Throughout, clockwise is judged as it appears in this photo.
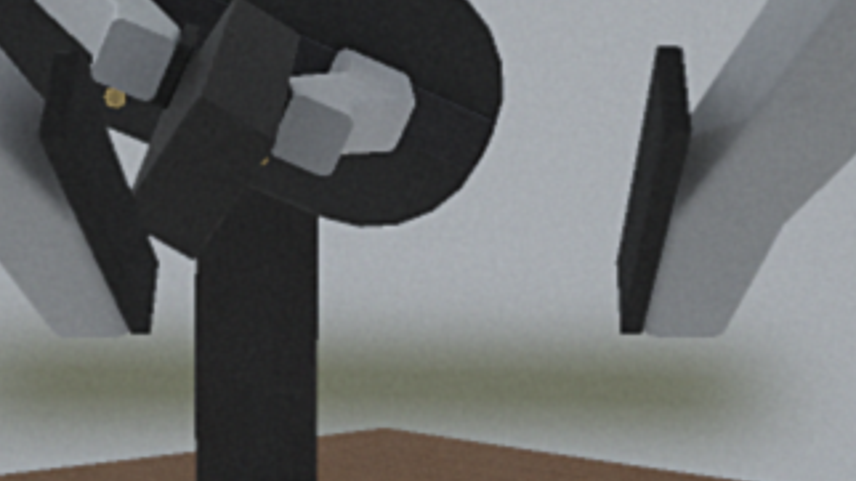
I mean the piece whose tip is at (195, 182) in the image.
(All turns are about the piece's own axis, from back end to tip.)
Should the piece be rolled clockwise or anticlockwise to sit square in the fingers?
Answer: Anticlockwise
